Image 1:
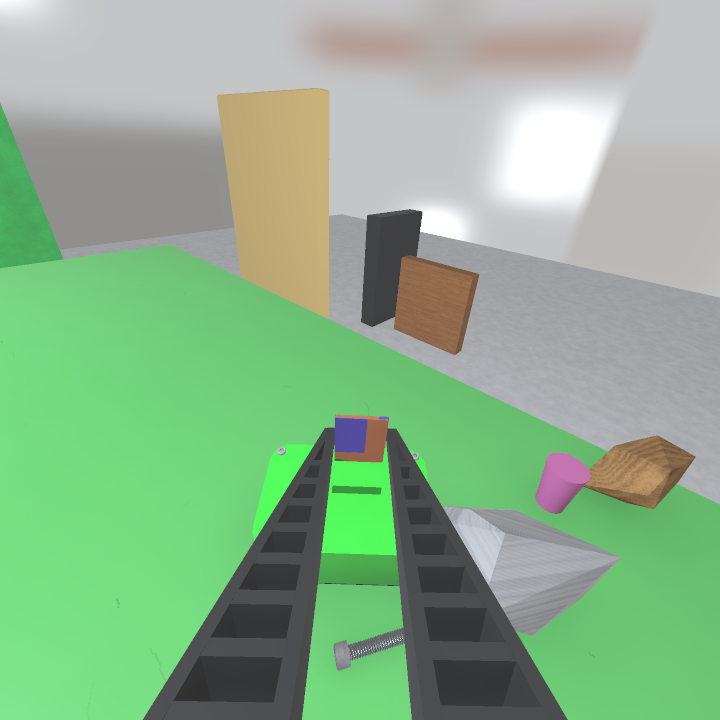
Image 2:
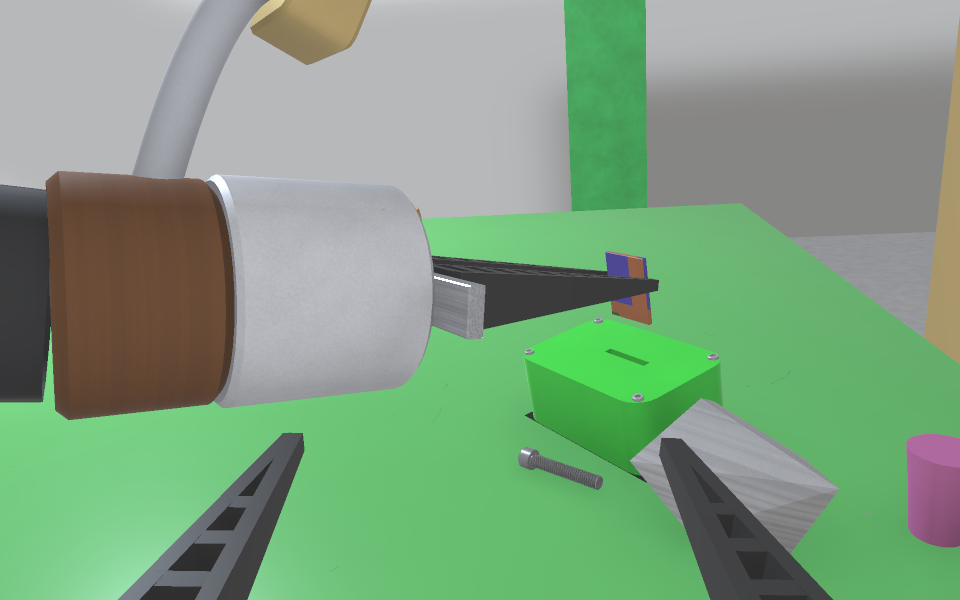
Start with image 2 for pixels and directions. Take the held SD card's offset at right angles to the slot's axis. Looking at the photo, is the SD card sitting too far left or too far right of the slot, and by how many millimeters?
Too far right, 4.3 mm
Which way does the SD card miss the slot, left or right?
right
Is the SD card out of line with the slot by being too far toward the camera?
No
